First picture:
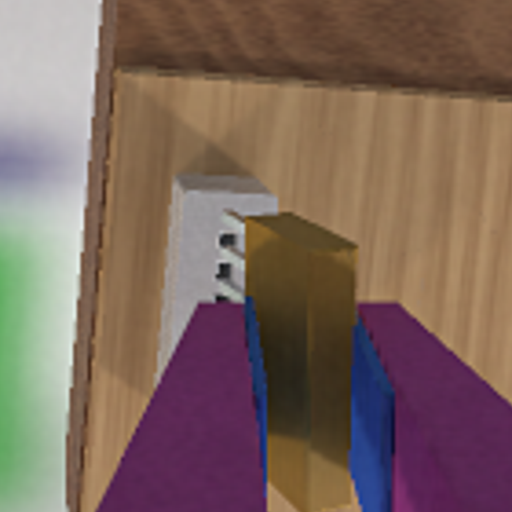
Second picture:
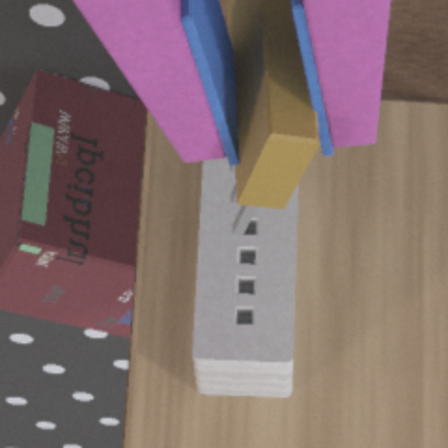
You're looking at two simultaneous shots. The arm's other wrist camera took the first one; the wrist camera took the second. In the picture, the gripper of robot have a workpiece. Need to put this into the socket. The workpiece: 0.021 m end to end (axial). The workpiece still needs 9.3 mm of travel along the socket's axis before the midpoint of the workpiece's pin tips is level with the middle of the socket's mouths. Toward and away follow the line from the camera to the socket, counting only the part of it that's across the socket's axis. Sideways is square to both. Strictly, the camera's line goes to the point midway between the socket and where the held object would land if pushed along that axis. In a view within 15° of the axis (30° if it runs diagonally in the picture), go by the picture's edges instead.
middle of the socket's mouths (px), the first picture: (220, 319)
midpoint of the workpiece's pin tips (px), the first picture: (226, 303)
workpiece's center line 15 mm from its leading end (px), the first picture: (298, 357)
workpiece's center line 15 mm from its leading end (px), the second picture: (271, 66)
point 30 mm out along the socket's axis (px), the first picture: (283, 446)
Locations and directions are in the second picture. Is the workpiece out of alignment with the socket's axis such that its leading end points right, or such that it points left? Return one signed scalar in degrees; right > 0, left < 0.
-14
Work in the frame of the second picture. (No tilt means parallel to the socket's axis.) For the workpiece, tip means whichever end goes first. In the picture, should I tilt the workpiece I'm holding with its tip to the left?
No
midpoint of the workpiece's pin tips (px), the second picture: (233, 153)
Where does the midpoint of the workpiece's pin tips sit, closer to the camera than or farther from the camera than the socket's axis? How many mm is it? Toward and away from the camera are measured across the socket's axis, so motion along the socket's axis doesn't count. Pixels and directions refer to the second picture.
4.9 mm farther
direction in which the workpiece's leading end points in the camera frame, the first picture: [-0.41, -0.10, 0.91]
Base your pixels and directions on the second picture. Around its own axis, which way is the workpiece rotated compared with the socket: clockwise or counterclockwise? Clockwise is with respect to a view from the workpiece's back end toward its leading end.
counterclockwise
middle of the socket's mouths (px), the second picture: (247, 240)
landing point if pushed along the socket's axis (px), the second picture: (235, 200)
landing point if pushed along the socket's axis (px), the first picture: (211, 275)
